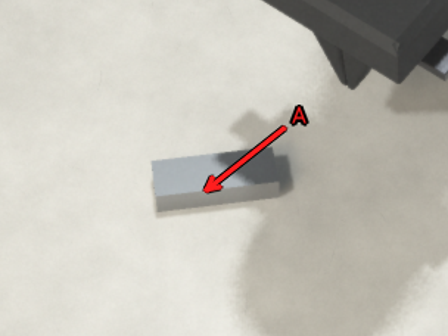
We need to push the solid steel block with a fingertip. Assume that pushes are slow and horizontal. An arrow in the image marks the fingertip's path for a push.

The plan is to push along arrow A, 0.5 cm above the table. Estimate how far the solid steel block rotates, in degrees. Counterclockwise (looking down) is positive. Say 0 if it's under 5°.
-45
